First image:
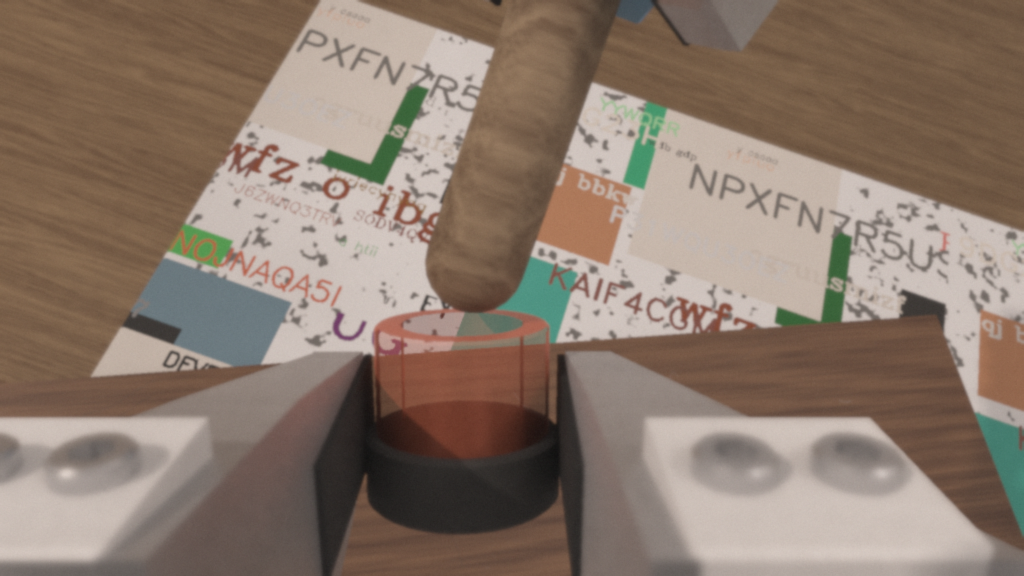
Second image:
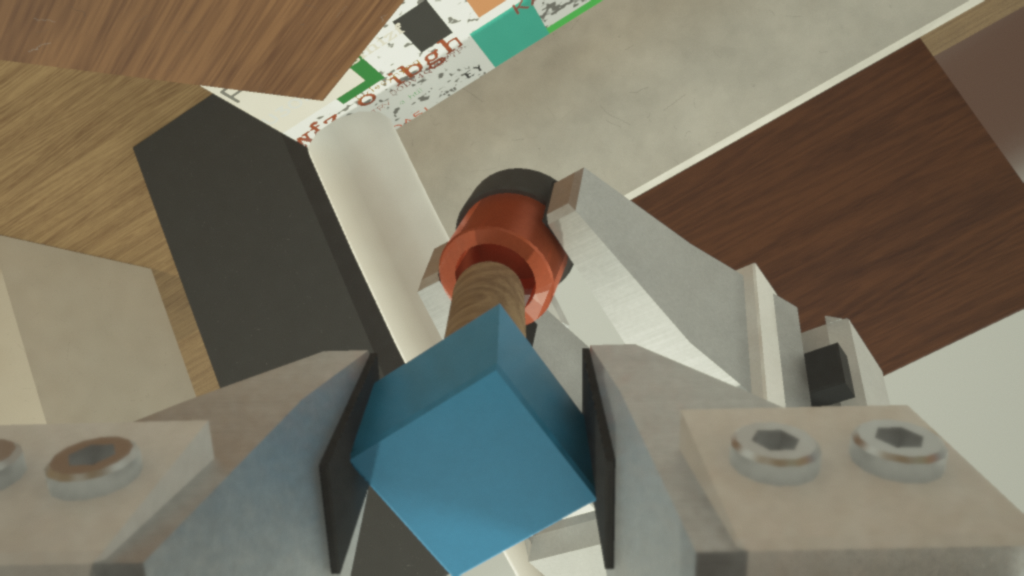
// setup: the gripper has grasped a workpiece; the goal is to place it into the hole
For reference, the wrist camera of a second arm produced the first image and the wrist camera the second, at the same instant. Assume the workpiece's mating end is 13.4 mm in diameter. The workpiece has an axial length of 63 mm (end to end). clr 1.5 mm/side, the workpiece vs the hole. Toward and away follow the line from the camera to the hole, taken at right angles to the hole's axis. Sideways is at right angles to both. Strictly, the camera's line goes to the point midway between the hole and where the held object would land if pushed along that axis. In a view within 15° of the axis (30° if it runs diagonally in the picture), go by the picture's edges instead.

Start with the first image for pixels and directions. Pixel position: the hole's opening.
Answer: x=462, y=323
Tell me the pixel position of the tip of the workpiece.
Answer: x=459, y=309
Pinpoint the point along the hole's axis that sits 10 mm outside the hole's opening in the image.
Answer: x=461, y=249
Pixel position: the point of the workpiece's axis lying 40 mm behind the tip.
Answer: x=559, y=18
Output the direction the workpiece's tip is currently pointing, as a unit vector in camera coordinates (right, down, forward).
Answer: [-0.33, 0.94, 0.12]
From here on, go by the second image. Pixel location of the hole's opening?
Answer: x=495, y=280
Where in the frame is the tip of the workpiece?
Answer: x=489, y=284
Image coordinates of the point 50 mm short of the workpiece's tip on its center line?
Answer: x=478, y=420
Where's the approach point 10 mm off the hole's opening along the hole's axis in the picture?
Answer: x=479, y=308
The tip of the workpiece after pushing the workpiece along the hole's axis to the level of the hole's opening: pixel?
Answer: x=492, y=279
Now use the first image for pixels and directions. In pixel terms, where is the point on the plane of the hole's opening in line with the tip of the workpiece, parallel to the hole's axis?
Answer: x=459, y=322
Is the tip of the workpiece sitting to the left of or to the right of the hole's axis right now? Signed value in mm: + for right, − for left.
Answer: 0
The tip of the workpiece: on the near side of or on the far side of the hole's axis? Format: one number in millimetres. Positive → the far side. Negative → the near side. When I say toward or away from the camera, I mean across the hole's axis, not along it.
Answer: 0
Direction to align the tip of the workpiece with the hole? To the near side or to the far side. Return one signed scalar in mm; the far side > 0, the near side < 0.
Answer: 0
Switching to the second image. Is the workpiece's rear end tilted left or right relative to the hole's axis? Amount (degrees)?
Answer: right, 9°
